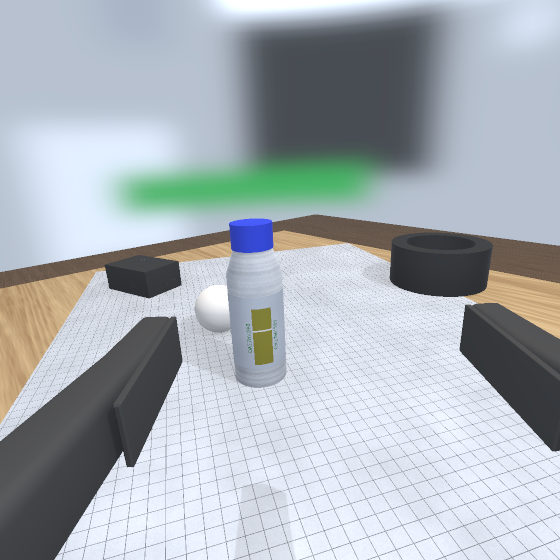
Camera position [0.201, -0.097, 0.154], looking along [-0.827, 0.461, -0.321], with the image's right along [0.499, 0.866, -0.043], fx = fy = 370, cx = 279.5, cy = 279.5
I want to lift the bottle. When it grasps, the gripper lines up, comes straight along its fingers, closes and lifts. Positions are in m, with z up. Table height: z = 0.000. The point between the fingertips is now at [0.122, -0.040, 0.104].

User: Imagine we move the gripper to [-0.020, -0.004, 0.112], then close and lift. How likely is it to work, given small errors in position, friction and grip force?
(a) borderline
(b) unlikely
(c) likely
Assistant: a
